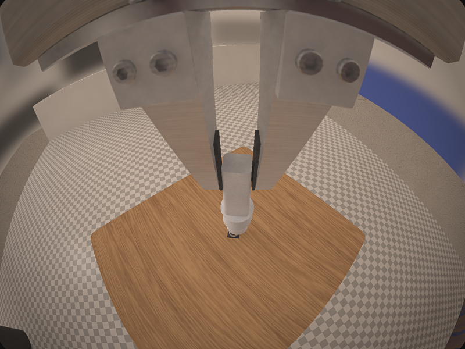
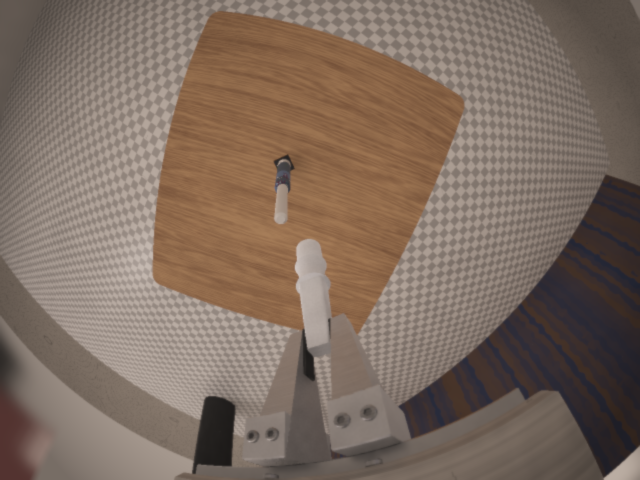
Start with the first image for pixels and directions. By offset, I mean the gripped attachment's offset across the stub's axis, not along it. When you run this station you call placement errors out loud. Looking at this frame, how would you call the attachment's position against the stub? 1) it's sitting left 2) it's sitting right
2

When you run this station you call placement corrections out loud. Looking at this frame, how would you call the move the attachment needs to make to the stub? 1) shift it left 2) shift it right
1

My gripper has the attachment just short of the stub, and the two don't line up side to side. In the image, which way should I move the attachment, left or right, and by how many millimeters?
Left, 3.8 mm

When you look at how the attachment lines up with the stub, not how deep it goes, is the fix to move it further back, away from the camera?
Yes

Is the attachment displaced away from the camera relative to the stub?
No
